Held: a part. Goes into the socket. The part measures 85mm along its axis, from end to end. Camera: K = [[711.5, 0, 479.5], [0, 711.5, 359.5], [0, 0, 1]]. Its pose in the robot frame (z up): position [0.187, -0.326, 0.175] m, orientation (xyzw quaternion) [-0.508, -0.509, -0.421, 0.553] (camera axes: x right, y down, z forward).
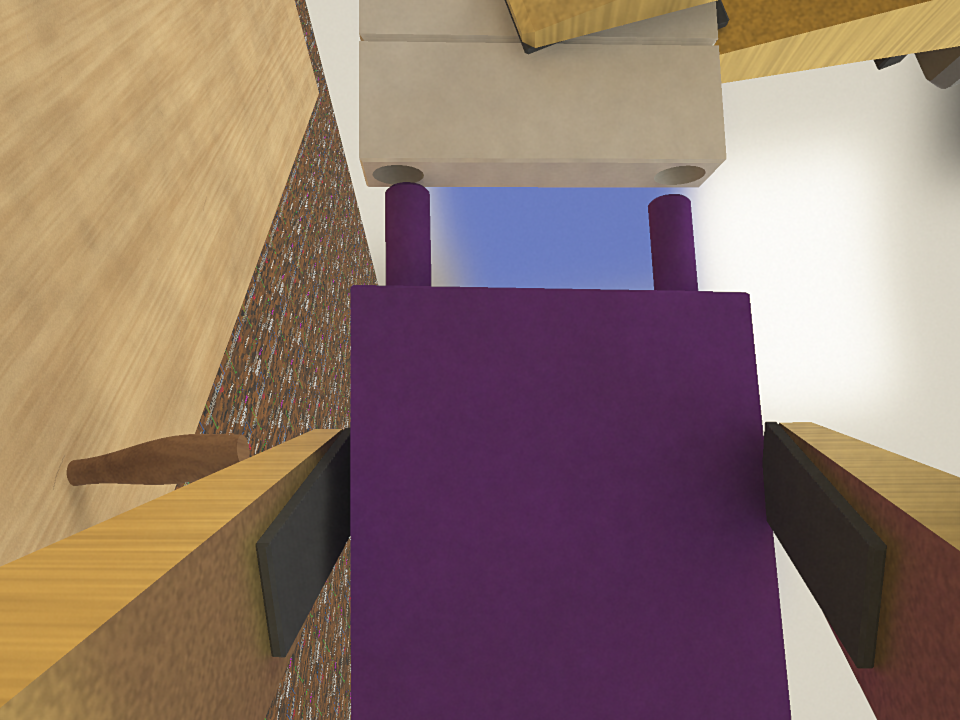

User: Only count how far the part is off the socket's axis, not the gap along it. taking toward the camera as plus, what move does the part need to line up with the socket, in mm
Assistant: +5.1 mm
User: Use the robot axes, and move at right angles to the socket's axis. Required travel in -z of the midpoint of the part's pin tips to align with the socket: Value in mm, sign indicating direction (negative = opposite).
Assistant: 0.4
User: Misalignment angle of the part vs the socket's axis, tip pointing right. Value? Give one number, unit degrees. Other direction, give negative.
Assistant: -1
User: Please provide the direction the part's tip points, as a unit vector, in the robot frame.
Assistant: [-0.99, 0.04, 0.09]
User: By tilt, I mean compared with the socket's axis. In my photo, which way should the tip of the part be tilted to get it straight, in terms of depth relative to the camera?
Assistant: Toward the camera
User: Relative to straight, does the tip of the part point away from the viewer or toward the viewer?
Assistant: away
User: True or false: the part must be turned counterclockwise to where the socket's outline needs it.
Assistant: True
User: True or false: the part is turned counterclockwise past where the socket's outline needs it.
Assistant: False
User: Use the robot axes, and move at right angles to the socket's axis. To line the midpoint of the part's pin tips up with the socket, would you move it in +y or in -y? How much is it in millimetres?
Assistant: -y, 5.1 mm
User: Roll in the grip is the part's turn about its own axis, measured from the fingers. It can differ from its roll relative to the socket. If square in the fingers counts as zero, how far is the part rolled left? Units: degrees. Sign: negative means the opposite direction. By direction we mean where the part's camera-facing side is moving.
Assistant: -16
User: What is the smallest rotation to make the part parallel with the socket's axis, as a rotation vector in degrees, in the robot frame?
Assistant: [0, 1, 2]
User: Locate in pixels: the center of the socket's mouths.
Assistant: (540, 175)
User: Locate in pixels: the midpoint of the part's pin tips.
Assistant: (542, 195)
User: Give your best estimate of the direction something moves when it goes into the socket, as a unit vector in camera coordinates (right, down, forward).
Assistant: [-0.02, -0.99, 0.13]
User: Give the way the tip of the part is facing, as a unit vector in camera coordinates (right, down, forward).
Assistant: [-0.03, -0.99, 0.17]
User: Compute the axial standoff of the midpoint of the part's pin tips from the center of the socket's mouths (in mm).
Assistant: 1.0 mm
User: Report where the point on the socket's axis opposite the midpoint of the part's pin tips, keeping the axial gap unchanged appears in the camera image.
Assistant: (540, 182)
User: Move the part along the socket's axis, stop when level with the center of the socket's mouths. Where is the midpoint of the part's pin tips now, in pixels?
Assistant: (542, 188)
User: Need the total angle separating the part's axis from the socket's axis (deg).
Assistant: 2°
